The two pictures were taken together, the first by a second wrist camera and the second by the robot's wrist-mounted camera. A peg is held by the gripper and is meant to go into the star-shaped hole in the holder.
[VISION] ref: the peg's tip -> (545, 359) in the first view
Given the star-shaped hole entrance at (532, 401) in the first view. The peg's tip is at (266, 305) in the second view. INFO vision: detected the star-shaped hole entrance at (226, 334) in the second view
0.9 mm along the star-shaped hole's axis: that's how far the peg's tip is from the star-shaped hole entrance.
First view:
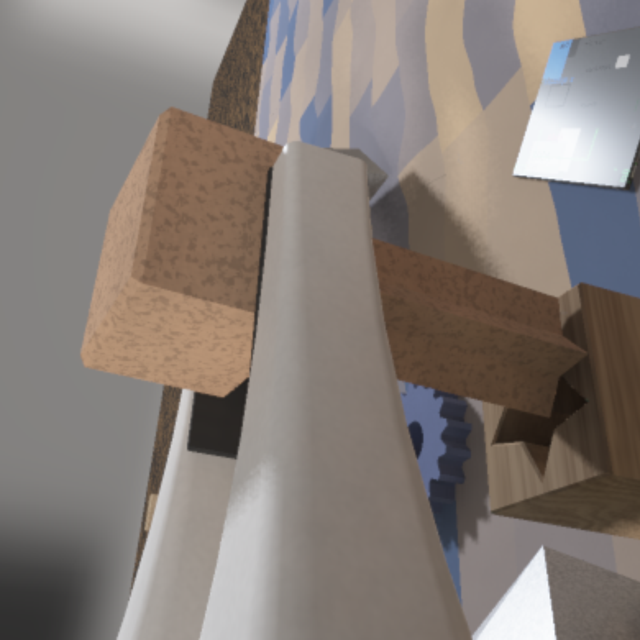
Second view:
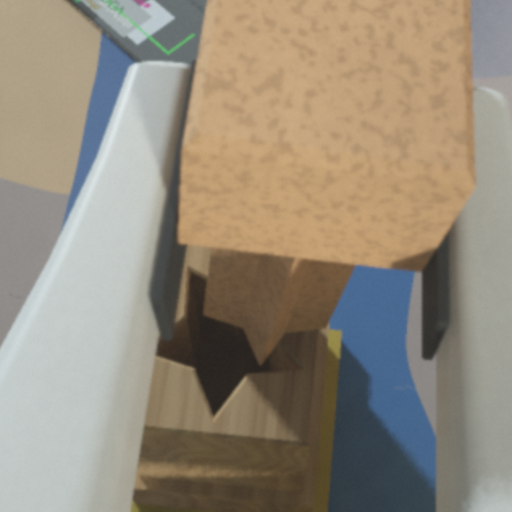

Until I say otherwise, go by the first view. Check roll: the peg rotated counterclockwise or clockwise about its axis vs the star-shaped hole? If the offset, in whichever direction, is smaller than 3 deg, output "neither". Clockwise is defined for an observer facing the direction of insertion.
neither

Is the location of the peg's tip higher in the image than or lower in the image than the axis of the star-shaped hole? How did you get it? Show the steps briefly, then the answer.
Leading end at (545, 359), star-shaped hole at (532, 401)
Gap along the axis ≈ 0.9 mm
Pushed straight in, it lands at (550, 360)
Its miss has a component of 43.8 px toward the top of the picture
Scale that way ≈ 6.56 px/mm
Offset = 43.8 / 6.56 = 6.7 mm
Answer: higher

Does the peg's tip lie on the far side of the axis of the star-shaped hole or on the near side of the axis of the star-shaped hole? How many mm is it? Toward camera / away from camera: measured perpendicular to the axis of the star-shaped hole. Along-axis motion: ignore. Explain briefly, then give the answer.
The first view: leading end at (545, 359), star-shaped hole at (532, 401)
The second view: leading end at (266, 305), star-shaped hole at (226, 334)
Let g be the gap along the axis, d the offset away from the first view's camera, and s the offset downward in the first view
s ≈ -6.7 mm
In the first view it looks -0.8 mm out along the axis: 0.81 g + 0.58 d + 0.02 s = -0.8
In the second view it looks 6.3 mm across the axis (right is positive): -0.75 d - 0.67 s = 6.3
Solving: g = 0.9 mm, d = -2.4 mm
Answer: 2.4 mm to the near side

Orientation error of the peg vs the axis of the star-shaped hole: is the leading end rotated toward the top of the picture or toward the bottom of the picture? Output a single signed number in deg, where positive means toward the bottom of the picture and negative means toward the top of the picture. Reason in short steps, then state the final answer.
Leading end at (545, 359)
50 mm back along its center line: (244, 274)
If it were straight, that would be at (232, 284)
The difference has a component of 11.6 px toward the top of the picture
At about 7.6 px/mm, that's 11.6 / 7.6 = 1.5 mm
Its tail end leans asin(1.5 / 50) = 2° that way, so its leading end points toward the bottom of the picture
Answer: 2

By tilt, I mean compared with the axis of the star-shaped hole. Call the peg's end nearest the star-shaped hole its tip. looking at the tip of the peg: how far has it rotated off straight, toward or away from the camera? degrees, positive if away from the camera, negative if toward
+6°

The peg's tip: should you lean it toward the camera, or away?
toward
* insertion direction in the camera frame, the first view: [0.94, 0.24, 0.25]
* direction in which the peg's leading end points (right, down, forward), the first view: [0.90, 0.27, 0.35]
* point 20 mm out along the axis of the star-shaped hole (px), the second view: (220, 280)
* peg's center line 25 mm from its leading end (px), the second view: (285, 236)
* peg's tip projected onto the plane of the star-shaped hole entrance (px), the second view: (266, 307)
